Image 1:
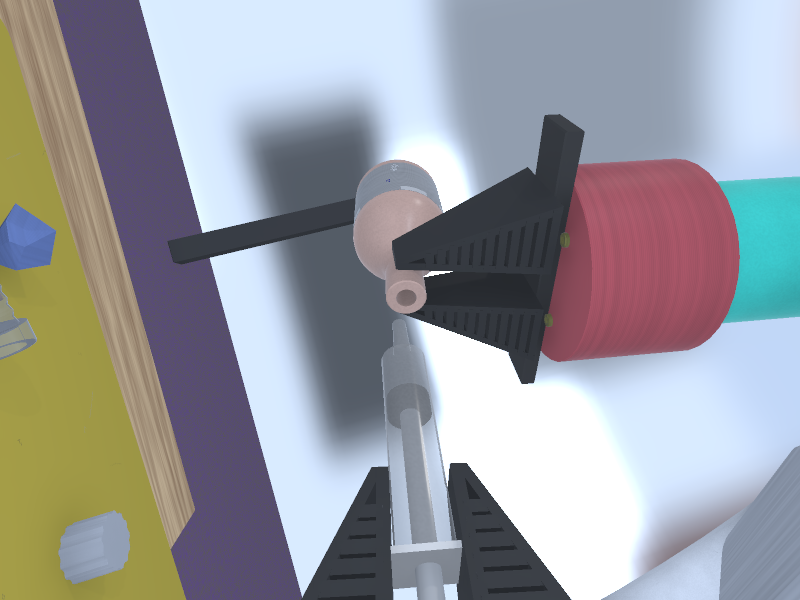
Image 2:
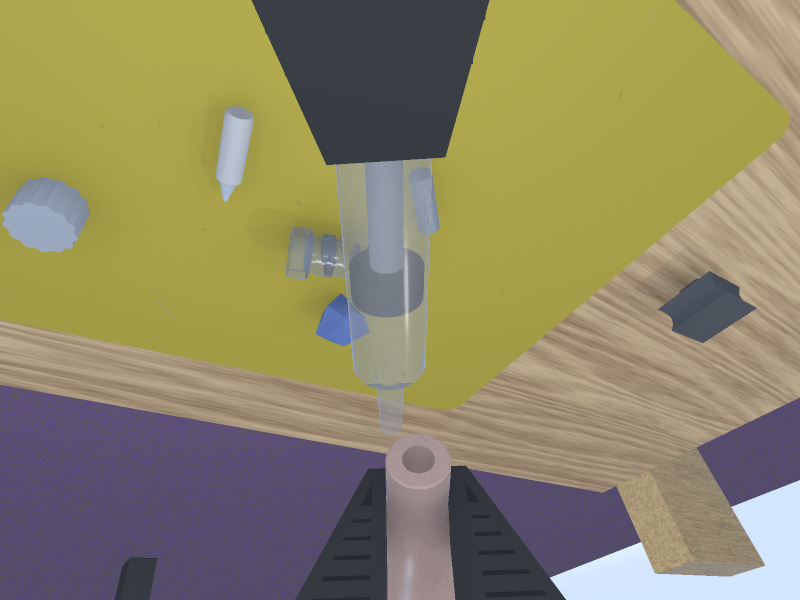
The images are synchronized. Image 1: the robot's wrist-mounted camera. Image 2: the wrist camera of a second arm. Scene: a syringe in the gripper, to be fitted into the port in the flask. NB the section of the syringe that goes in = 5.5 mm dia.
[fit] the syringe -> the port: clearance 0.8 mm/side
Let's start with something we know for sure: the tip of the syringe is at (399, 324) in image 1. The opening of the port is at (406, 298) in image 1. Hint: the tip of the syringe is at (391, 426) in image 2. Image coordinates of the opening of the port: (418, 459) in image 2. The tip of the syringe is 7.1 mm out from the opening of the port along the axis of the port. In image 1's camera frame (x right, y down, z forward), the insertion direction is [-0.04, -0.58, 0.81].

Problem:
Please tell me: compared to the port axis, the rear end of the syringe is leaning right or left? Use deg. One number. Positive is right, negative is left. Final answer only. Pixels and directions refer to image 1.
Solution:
+2

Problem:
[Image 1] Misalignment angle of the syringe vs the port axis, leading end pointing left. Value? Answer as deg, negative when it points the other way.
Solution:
+2

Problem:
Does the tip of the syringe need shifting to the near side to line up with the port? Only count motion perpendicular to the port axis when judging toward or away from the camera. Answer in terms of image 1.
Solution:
yes

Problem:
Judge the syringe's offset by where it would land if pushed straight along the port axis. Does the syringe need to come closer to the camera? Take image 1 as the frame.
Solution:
Yes.
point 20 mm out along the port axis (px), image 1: (409, 335)
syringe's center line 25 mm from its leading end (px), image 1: (405, 376)
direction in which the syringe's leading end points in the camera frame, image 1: [-0.07, -0.58, 0.81]
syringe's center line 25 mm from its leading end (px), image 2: (388, 334)
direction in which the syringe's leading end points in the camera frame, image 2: [0.01, 0.81, 0.59]
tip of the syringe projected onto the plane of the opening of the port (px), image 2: (391, 448)
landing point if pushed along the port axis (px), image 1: (398, 311)

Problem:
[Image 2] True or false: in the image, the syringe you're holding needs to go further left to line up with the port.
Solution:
False

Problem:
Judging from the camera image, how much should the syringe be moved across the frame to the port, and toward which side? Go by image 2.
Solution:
5.8 mm toward the right

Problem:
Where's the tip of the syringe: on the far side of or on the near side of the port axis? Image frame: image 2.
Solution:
far side

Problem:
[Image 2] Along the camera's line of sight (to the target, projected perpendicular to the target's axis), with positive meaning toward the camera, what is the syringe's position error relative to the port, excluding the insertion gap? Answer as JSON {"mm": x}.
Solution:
{"mm": -2.7}
